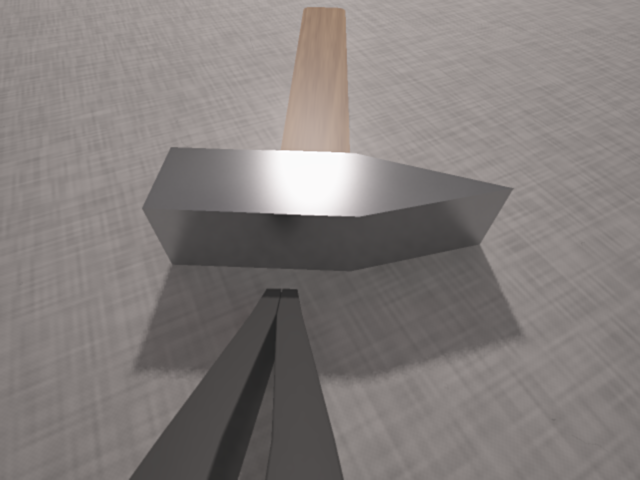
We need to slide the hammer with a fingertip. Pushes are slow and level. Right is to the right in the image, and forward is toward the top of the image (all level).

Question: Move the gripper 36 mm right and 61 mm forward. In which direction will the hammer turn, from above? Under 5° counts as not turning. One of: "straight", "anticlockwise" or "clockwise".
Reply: anticlockwise
